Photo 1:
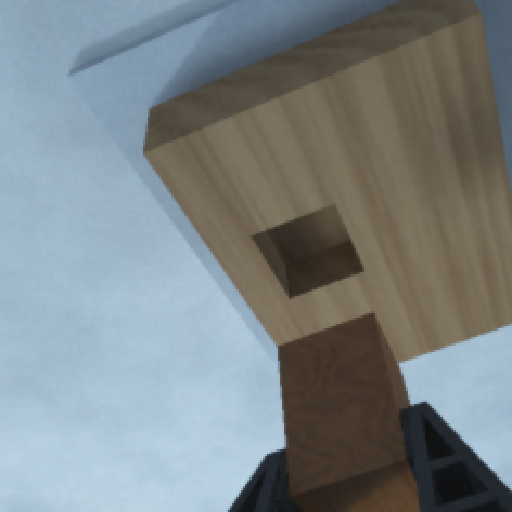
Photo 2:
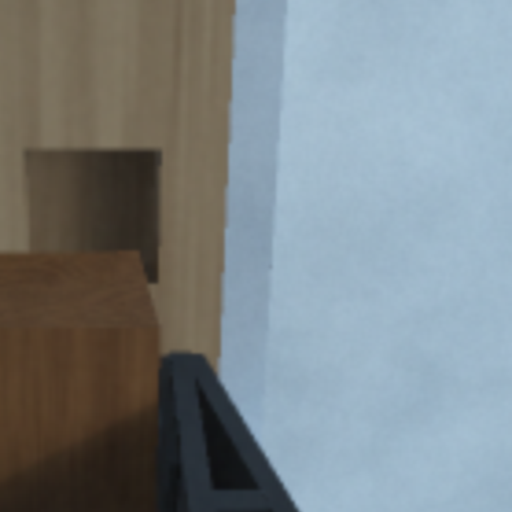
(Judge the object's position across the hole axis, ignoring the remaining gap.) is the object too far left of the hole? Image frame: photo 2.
yes
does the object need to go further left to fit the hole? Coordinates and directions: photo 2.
no
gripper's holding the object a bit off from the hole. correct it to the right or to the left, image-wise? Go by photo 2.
to the right
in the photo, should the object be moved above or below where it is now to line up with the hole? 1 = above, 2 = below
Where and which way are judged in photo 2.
1
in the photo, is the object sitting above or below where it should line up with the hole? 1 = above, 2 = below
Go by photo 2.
2
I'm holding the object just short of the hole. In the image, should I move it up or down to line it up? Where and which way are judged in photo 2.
up
